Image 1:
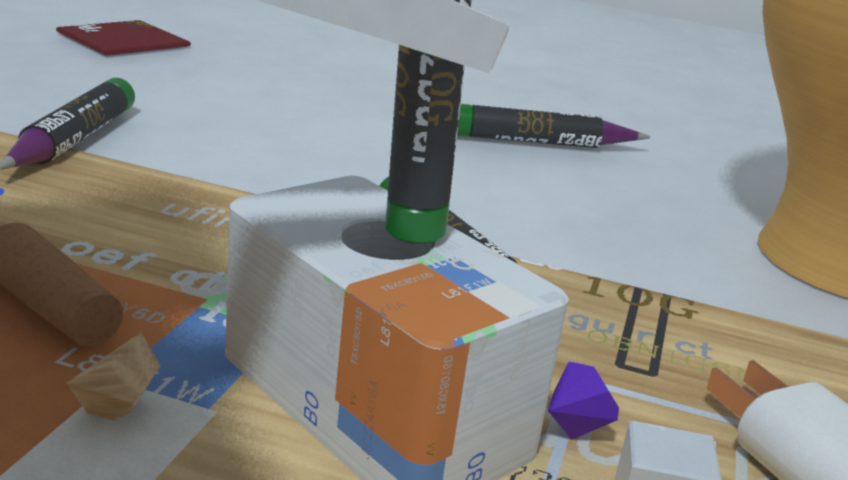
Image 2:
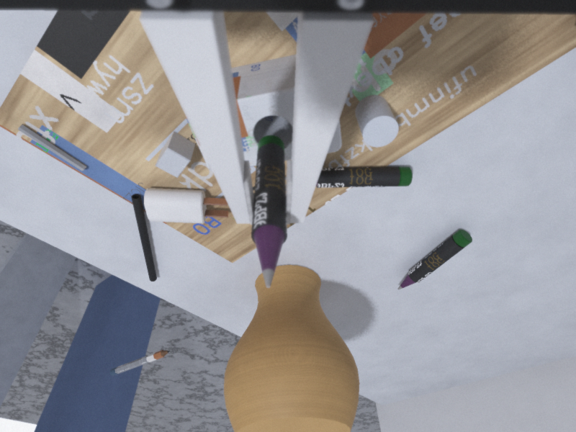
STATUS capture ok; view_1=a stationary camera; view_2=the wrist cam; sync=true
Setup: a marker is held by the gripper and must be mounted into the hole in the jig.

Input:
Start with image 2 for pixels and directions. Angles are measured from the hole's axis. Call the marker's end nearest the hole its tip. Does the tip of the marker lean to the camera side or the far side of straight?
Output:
It leans to the far side, by 2.1°.
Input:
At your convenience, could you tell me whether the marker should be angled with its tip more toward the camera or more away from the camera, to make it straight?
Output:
Toward
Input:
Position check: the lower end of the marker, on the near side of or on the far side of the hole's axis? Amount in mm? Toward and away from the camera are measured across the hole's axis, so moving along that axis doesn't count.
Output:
6.5 mm to the far side
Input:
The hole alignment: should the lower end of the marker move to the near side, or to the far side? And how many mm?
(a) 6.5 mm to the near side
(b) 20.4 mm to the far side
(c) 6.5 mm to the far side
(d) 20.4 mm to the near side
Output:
a
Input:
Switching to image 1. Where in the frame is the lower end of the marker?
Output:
(415, 231)
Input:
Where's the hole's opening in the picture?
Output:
(387, 237)
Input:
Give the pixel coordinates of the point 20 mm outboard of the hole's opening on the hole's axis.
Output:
(396, 155)
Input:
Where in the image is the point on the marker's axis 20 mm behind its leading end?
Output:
(423, 150)
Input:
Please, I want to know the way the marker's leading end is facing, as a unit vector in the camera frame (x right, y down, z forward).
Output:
[-0.09, 0.89, 0.45]
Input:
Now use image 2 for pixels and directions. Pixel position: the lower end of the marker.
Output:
(271, 145)
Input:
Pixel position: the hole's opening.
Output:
(273, 134)
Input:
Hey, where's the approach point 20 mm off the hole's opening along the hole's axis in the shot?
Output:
(273, 156)
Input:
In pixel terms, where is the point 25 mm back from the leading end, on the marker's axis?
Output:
(270, 173)
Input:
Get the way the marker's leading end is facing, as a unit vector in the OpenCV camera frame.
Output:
[-0.02, -0.68, 0.73]
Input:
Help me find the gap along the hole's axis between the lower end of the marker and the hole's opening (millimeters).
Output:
1.3
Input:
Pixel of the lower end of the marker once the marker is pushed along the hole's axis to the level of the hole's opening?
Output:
(271, 144)
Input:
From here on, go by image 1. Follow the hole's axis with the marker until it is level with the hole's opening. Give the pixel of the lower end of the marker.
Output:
(414, 237)
